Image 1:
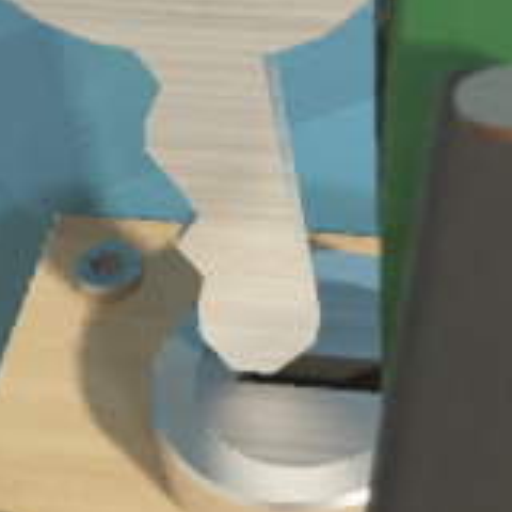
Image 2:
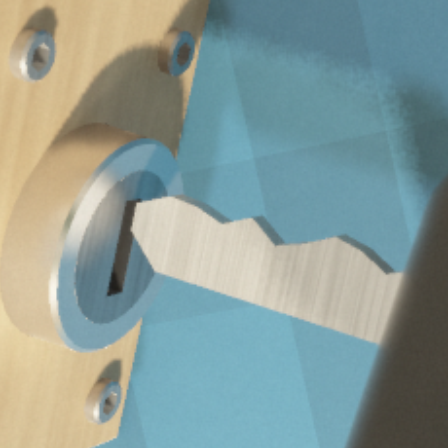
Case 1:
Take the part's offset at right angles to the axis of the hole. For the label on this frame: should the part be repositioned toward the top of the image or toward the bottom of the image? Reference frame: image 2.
Bottom
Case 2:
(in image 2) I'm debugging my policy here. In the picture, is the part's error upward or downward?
Upward
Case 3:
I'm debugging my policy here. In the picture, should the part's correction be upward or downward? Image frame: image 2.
Downward
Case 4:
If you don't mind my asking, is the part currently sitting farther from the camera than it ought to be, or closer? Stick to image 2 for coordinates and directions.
closer
